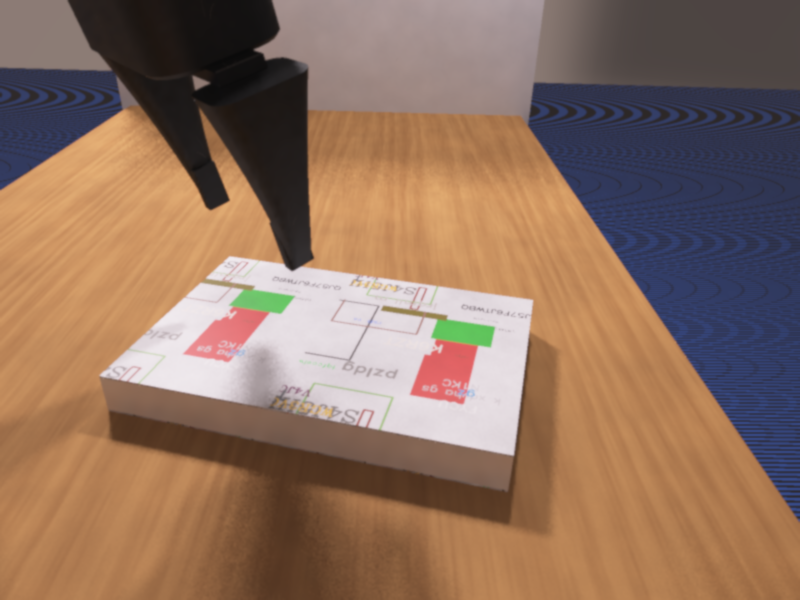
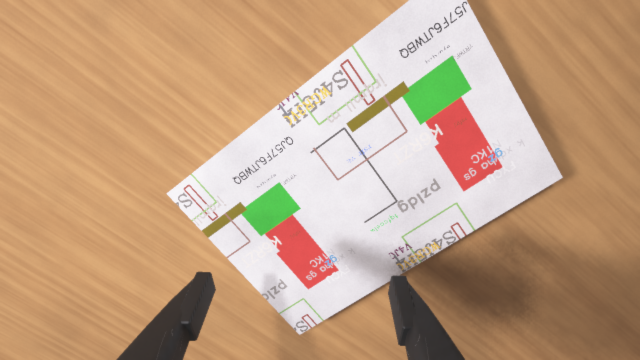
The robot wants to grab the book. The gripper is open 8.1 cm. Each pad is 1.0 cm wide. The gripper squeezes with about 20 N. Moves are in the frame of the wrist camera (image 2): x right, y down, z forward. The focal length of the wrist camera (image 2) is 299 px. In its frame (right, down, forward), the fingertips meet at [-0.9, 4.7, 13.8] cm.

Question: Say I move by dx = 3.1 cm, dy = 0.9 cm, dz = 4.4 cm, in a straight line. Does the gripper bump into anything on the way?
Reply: No.
